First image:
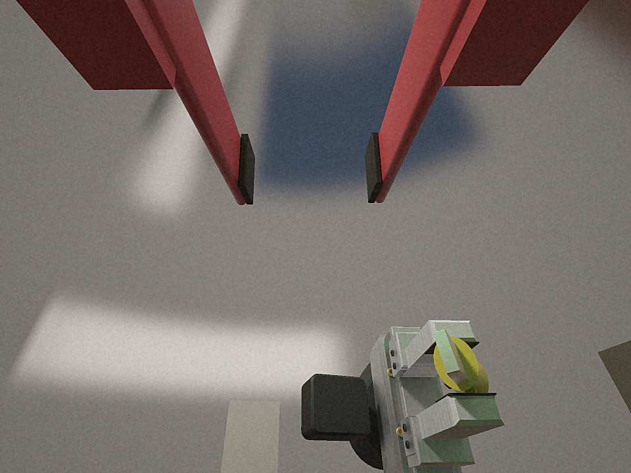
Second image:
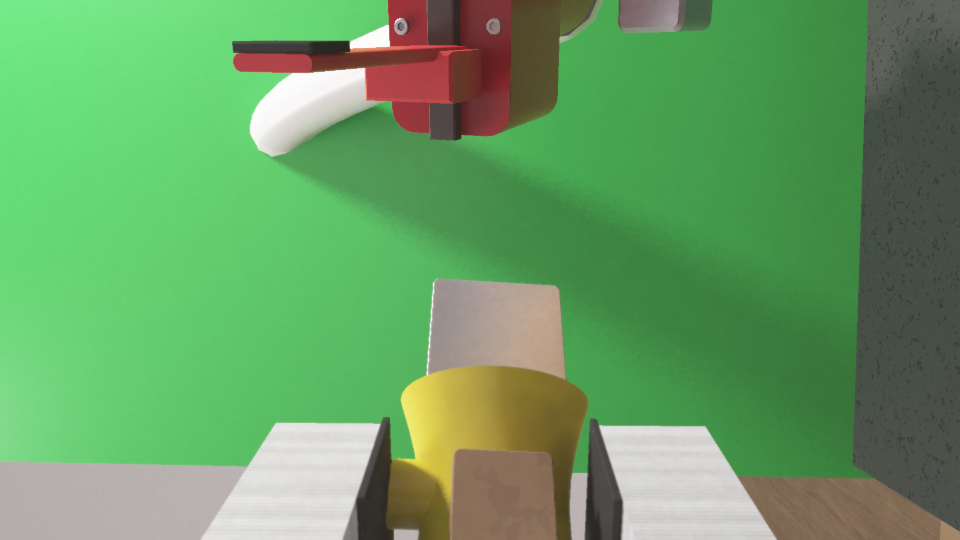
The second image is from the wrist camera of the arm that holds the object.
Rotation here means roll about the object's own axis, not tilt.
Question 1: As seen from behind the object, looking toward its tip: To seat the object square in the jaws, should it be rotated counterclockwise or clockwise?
Counterclockwise
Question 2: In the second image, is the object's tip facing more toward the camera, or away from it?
Away
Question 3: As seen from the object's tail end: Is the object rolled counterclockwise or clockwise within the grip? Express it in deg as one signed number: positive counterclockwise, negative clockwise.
-5.0
